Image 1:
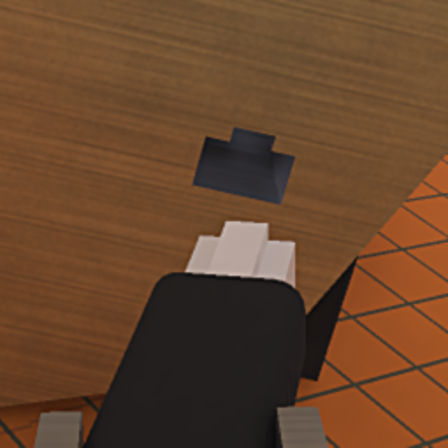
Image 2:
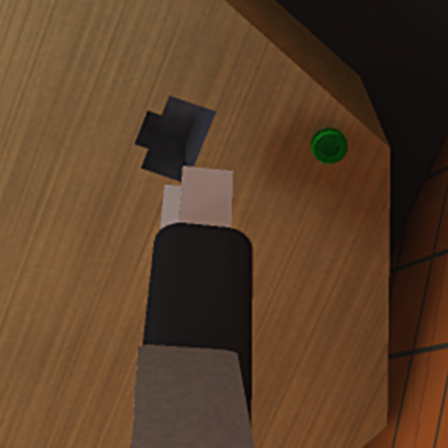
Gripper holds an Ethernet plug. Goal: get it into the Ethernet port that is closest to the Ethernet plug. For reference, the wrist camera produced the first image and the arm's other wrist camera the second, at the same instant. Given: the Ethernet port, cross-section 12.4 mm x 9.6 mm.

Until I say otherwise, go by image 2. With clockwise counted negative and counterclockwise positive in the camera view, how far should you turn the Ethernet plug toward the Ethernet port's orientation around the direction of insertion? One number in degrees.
-15.9°
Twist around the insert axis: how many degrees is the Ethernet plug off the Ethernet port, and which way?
15.9°, counterclockwise
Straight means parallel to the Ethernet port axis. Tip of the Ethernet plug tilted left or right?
Right
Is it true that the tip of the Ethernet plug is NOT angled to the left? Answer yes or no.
yes
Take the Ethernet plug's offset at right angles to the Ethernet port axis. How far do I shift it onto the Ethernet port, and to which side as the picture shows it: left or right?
3.3 mm to the left
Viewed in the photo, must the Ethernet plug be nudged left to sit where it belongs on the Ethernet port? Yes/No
Yes
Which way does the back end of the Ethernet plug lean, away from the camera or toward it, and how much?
Away from the camera, 12.2 degrees.
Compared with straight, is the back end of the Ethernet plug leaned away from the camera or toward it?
Away from the camera
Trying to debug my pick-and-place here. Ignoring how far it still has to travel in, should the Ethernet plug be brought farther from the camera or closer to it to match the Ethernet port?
Closer
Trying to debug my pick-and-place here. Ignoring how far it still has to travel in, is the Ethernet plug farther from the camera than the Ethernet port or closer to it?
Farther
